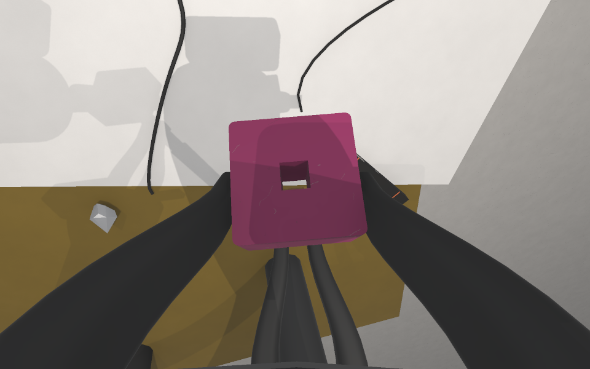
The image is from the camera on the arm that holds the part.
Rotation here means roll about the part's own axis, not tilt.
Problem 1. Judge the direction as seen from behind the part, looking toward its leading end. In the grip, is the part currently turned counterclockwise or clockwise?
Counterclockwise
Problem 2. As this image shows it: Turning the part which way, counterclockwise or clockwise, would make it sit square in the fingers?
Clockwise
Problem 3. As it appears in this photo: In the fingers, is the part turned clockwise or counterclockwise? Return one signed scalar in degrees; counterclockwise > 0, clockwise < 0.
+5
